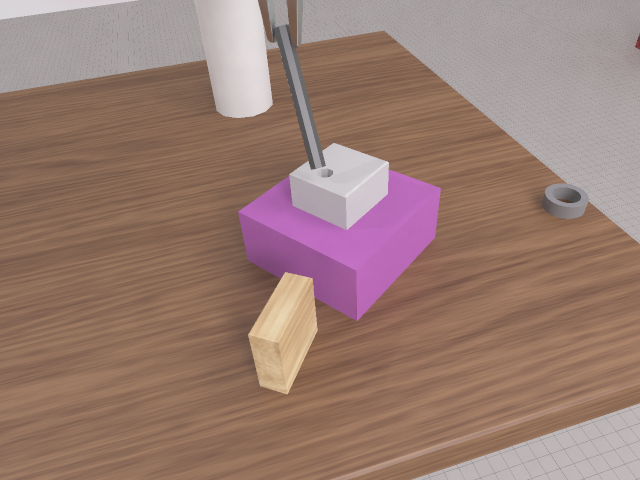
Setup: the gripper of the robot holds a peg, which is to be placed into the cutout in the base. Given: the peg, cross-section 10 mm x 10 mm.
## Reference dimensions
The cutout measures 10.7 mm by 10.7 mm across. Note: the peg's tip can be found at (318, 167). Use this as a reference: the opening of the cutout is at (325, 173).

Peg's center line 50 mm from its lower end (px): (298, 90)
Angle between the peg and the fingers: 29°
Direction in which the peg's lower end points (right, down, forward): [0.25, 0.94, 0.24]
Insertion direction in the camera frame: [0.06, 0.76, 0.65]
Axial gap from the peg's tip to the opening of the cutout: 11.0 mm
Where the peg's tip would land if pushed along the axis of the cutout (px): (319, 181)

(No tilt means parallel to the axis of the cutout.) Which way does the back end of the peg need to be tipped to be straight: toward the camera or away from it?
The back end needs to be tipped toward the camera.

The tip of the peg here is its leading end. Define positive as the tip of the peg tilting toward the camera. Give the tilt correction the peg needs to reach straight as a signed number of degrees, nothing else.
-27

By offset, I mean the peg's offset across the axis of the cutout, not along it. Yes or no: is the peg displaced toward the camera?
Yes

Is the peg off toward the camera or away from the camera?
toward the camera
